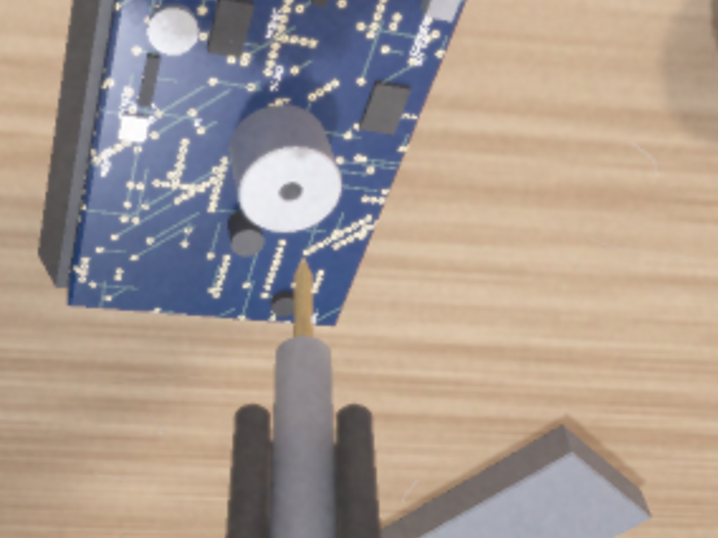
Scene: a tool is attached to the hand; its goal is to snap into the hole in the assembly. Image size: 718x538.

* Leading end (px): [303, 258]
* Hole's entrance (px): [291, 192]
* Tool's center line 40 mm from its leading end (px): [303, 478]
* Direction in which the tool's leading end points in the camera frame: [0.00, -0.63, 0.78]
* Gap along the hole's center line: 16.7 mm
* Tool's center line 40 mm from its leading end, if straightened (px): [362, 473]
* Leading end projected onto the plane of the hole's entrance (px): [285, 194]
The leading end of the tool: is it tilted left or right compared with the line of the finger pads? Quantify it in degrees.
0°
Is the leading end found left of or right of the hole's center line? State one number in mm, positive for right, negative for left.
-1.0
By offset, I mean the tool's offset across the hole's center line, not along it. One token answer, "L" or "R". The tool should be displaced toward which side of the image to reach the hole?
R
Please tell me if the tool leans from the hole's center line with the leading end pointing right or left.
Right
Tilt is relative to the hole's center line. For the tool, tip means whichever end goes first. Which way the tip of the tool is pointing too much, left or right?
It points too much to the right.
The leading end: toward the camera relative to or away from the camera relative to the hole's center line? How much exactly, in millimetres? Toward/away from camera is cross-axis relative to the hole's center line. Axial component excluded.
Away, 0.2 mm
